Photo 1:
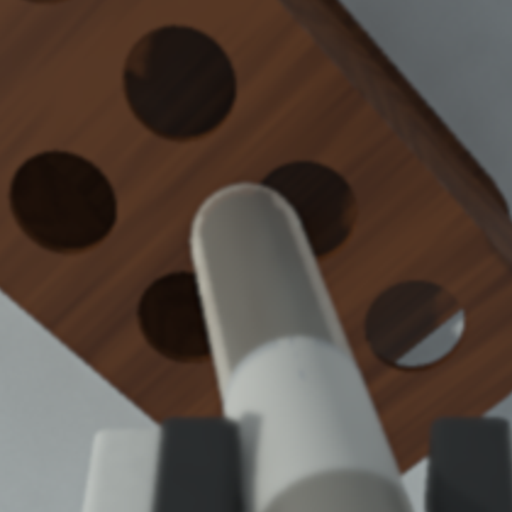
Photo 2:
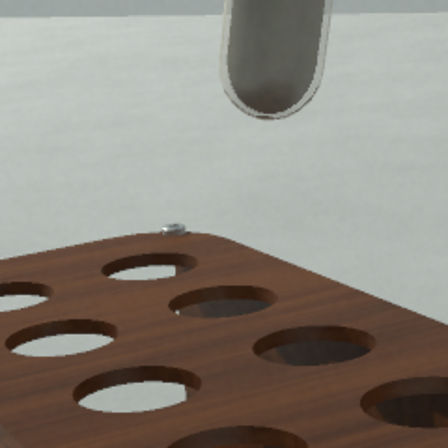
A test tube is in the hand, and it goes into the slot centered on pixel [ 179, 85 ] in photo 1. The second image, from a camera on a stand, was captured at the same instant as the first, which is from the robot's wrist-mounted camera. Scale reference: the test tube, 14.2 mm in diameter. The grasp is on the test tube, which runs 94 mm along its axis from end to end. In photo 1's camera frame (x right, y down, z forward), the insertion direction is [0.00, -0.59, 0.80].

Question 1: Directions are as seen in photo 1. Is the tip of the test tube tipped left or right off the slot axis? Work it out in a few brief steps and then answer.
Tip at [241, 220]
50 mm back along its center line: [298, 414]
If it were straight, that would be at [208, 412]
The difference has a component of 86.9 px right
At about 10.03 px/mm, that's 86.9 / 10.03 = 8.7 mm
Its tail end leans asin(8.7 / 50) = 10° that way, so its tip points left
So: left
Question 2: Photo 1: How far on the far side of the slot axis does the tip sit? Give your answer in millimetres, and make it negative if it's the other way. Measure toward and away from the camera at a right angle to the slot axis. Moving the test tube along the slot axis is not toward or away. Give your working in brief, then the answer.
Photo 1: tip at [241, 220], slot at [179, 85]
Photo 2: tip at [265, 117], slot at [222, 300]
Let g be the gap along the axis, d the offset away from photo 1's camera, and s the offset to the right in photo 1
s ≈ 12.8 mm
In photo 1 it looks 12.6 mm out along the axis: 0.3 g + 0.95 d - 0.11 s = 12.6
In photo 2 it looks 24.4 mm out along the axis: 0.96 g - 0.24 d - 0.16 s = 24.4
Solving: g = 29.0 mm, d = 5.6 mm
So: 5.6
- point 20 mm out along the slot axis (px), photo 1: [164, 128]
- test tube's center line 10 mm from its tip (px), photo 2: [273, 42]
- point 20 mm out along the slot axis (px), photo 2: [213, 171]
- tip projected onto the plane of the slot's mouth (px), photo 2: [276, 320]
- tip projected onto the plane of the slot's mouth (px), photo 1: [253, 148]
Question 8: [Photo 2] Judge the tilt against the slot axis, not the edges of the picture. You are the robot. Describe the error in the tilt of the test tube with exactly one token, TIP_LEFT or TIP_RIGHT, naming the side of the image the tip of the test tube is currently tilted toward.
TIP_LEFT
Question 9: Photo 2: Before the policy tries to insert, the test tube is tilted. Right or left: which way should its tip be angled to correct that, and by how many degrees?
Right, 10 degrees
